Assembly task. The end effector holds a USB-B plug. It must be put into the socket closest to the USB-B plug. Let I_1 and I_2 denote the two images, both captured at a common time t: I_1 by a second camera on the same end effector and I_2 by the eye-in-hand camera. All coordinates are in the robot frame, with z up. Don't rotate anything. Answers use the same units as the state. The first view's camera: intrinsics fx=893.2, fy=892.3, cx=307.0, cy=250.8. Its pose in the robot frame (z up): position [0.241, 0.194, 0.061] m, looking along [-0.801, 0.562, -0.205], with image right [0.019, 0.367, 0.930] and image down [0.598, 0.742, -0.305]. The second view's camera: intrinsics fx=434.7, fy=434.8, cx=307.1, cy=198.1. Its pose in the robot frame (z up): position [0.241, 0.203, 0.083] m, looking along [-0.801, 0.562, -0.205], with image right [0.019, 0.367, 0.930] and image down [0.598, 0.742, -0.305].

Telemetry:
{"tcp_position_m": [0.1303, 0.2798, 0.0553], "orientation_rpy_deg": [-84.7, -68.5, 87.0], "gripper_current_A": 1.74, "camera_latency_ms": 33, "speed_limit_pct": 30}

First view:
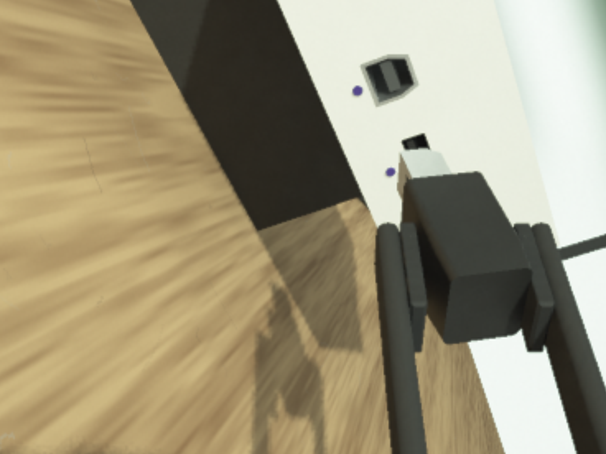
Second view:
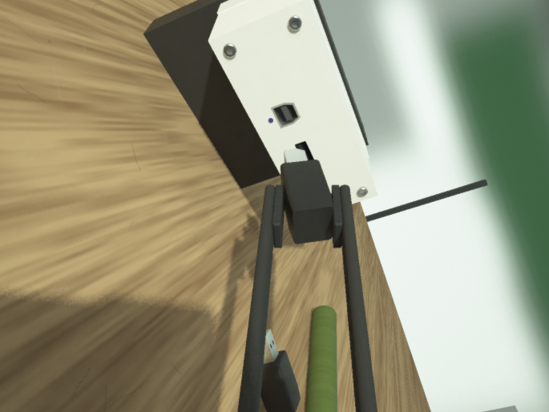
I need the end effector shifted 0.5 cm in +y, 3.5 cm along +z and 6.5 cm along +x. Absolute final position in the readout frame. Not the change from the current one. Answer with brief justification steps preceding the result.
Now at [0.1303, 0.2798, 0.0553]
Move by [0.0650, 0.0050, 0.0350]
x: 0.1303 + 0.0650 = 0.1953
y: 0.2798 + 0.0050 = 0.2848
z: 0.0553 + 0.0350 = 0.0903
Answer: [0.1953, 0.2848, 0.0903]
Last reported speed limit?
30%
